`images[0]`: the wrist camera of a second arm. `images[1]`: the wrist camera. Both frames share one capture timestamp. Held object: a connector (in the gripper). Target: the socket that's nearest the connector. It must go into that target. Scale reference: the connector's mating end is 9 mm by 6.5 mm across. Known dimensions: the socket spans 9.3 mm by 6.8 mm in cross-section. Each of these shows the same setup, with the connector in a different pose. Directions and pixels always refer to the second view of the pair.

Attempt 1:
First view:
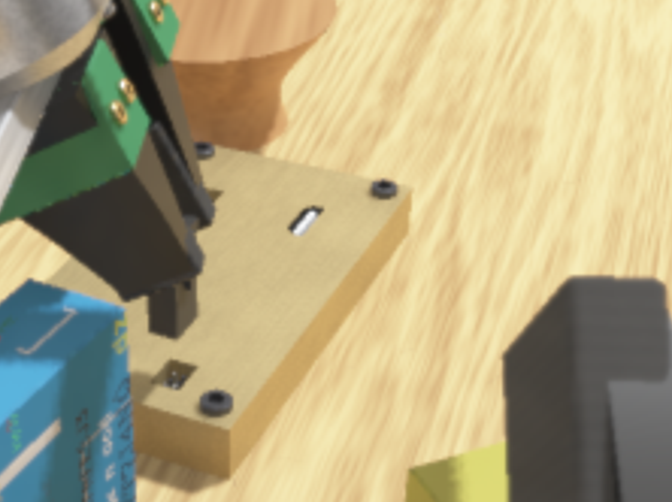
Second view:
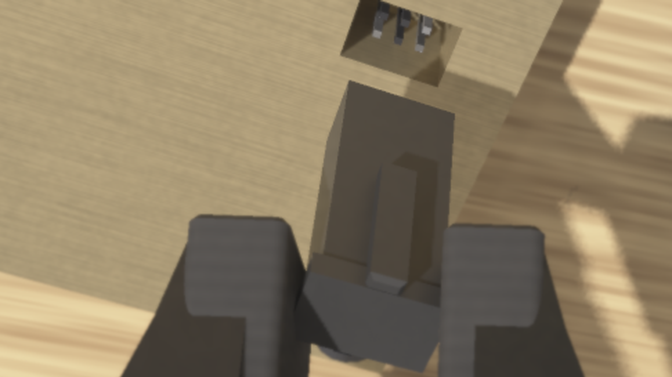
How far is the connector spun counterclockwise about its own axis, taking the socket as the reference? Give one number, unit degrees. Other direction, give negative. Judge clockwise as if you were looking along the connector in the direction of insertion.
0.0

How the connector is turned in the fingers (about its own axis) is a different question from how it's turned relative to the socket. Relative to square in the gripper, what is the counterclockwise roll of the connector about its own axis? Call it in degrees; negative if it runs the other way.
-19.2

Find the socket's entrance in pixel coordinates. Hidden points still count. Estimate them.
(400, 42)

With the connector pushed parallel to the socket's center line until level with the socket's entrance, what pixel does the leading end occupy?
(400, 41)

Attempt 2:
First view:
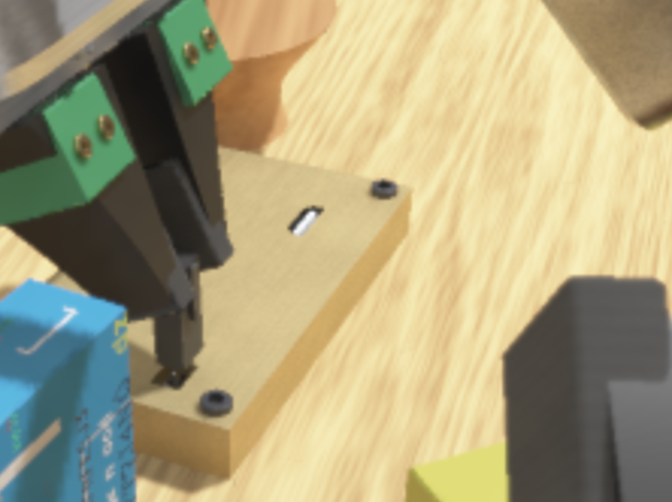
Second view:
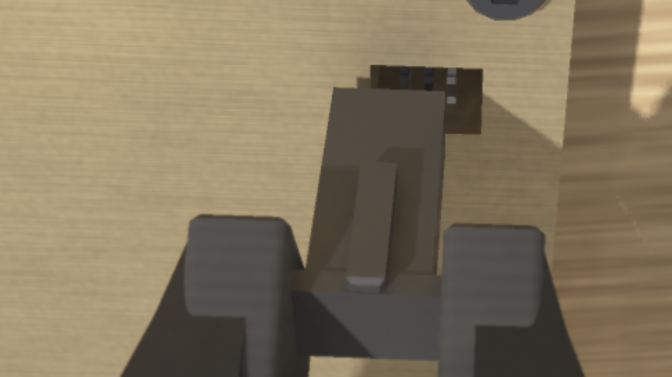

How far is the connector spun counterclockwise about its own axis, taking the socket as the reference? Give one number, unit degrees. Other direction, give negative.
0.0

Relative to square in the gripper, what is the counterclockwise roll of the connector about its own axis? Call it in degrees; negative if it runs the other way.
0.0

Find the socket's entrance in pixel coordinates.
(426, 100)

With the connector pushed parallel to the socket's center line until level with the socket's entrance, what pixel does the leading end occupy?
(392, 99)

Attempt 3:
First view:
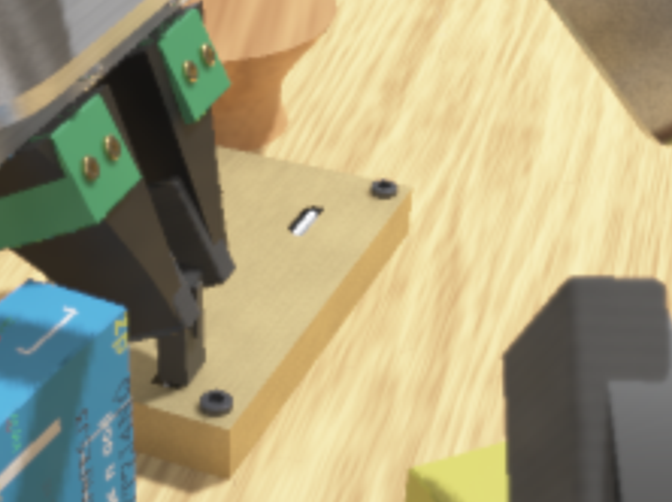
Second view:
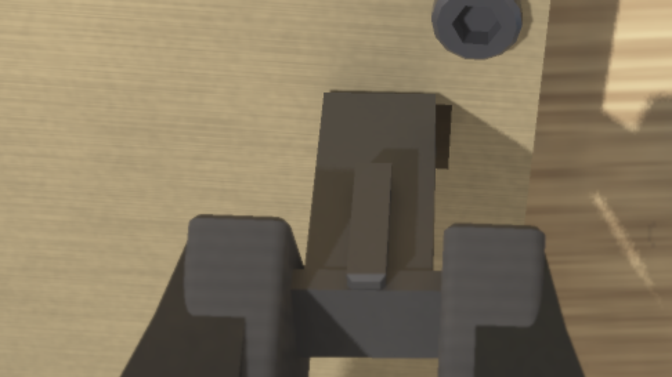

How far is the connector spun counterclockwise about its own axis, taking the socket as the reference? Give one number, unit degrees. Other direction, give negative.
2.2

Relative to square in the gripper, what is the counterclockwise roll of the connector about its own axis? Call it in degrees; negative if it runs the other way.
0.0

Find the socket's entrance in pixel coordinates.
(394, 134)

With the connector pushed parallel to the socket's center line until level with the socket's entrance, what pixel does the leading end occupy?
(381, 121)

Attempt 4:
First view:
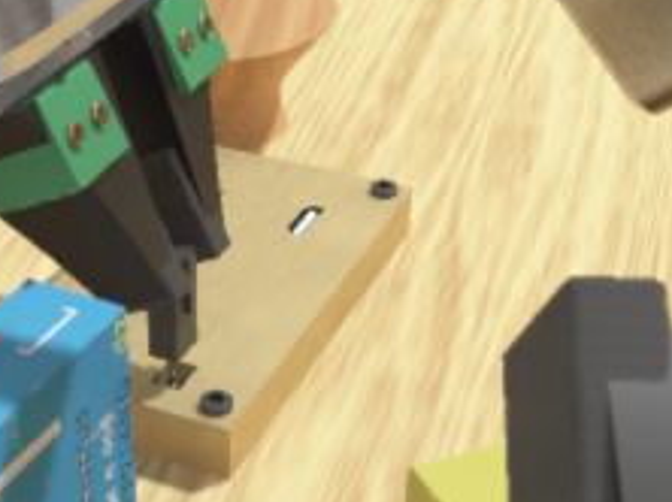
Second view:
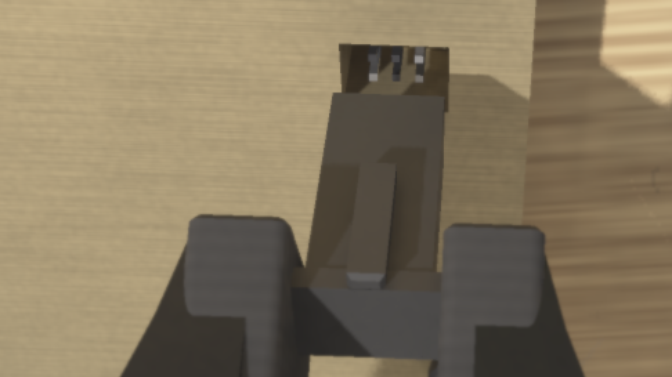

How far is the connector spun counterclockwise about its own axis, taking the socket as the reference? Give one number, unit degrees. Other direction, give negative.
0.0

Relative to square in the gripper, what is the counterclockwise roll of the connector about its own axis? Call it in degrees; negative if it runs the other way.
0.0

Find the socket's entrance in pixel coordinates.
(394, 78)

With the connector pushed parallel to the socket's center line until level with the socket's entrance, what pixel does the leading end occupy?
(394, 78)

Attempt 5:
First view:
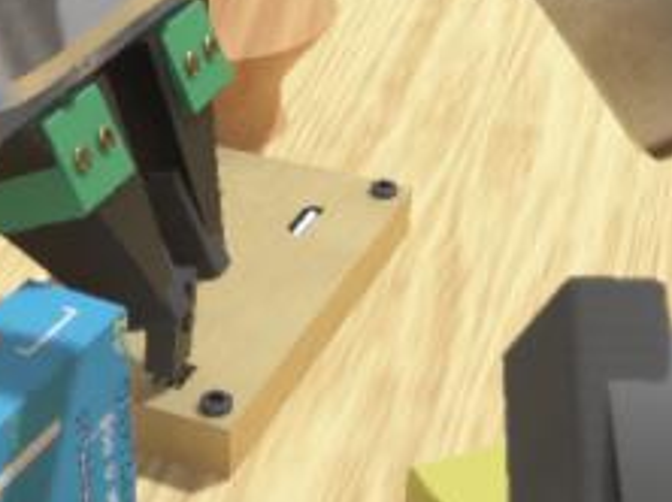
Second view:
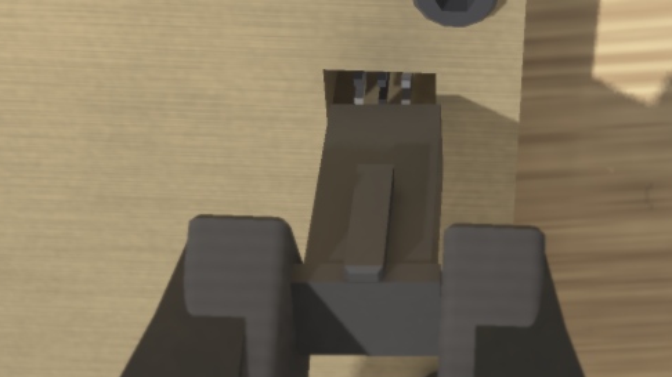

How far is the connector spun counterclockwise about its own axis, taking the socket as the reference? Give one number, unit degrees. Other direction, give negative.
2.1

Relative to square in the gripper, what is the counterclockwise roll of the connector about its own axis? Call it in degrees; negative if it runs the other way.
2.2

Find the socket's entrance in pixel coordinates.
(380, 104)

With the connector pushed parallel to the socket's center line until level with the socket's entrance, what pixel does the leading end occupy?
(390, 115)
